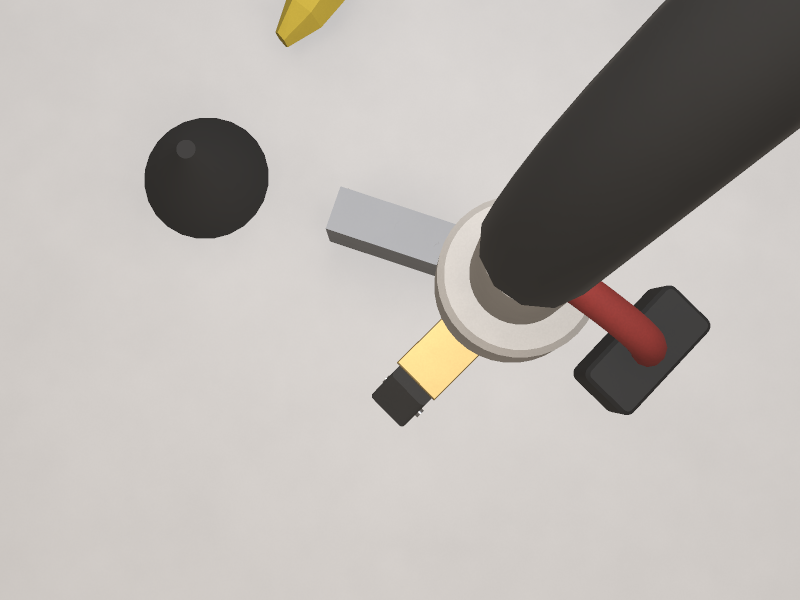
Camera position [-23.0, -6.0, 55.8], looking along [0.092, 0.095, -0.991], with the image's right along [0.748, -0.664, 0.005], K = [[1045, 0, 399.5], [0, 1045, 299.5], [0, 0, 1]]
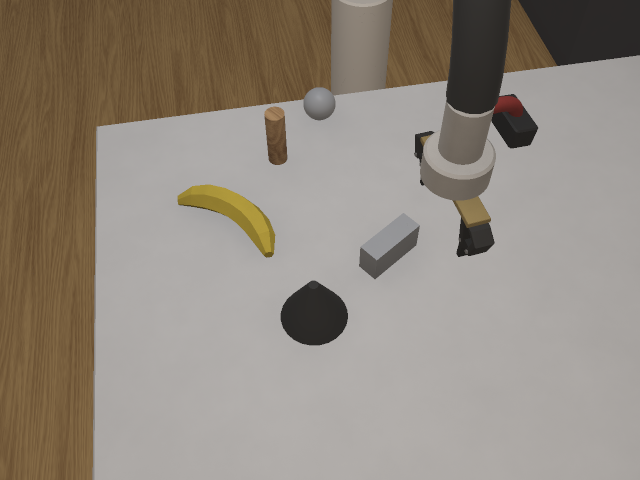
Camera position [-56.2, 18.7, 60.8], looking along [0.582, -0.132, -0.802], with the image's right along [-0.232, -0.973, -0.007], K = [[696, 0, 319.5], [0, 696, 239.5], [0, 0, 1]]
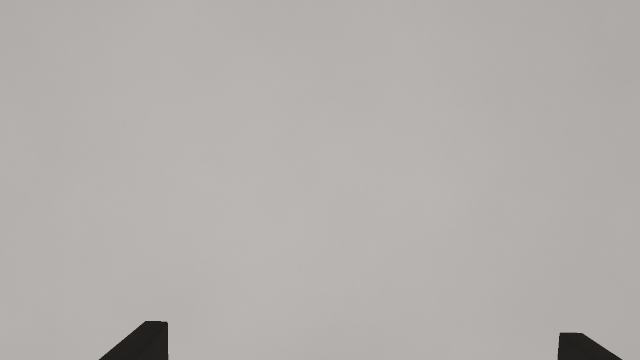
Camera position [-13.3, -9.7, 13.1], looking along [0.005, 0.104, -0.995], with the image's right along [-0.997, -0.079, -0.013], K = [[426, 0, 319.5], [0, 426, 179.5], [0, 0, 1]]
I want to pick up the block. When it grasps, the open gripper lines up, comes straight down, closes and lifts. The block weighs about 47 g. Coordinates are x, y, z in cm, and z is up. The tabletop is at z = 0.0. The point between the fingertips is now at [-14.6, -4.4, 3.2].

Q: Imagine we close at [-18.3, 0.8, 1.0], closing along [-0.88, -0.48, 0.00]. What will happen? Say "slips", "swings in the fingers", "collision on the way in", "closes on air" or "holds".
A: holds
